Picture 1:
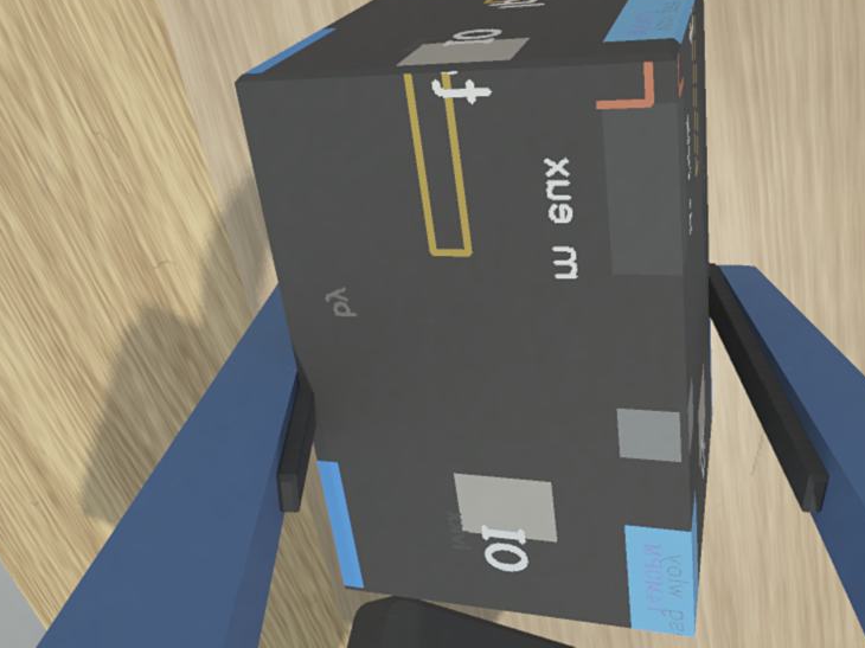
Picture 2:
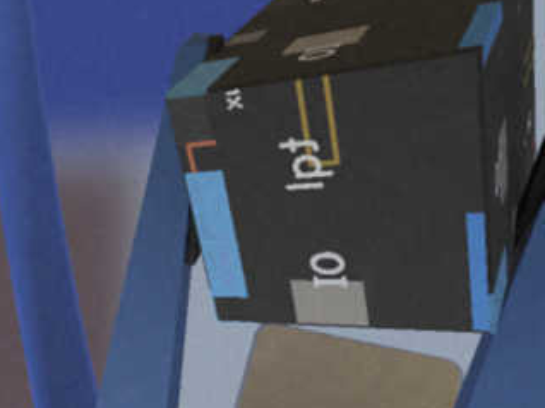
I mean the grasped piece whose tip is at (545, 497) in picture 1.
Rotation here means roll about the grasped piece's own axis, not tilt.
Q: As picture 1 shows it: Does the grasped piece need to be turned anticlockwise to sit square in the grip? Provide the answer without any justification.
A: yes
